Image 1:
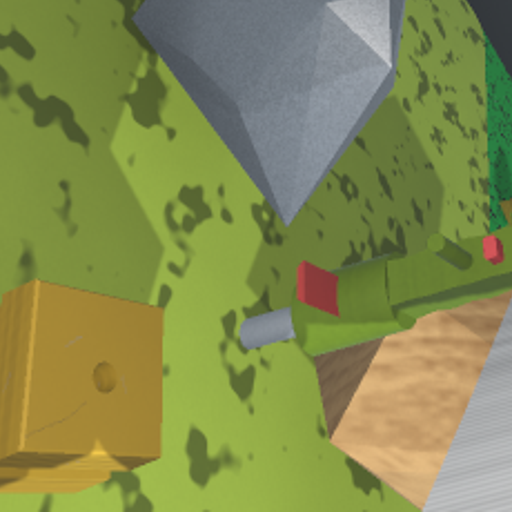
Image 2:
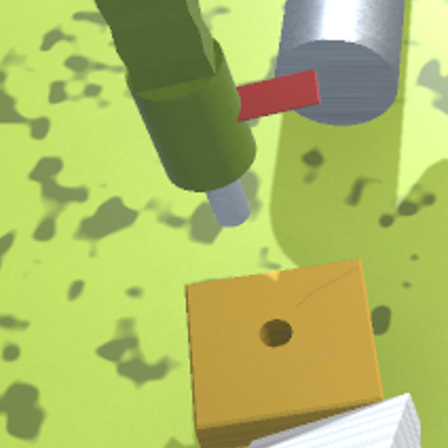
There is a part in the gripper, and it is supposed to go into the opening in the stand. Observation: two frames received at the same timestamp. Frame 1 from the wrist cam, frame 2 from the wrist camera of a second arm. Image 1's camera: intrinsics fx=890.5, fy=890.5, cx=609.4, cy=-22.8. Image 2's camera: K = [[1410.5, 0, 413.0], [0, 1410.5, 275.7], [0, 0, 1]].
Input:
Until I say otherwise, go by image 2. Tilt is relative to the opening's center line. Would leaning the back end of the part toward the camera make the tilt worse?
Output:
No
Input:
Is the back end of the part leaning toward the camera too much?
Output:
No
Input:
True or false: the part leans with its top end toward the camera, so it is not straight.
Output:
False
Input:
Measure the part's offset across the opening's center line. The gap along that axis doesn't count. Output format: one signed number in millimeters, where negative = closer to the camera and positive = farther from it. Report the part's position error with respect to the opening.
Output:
1.9
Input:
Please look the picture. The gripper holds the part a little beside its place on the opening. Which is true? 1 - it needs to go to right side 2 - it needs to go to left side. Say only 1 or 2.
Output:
1
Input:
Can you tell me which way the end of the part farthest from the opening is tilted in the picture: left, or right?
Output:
Left
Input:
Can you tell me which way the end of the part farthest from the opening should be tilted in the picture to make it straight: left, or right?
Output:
Right
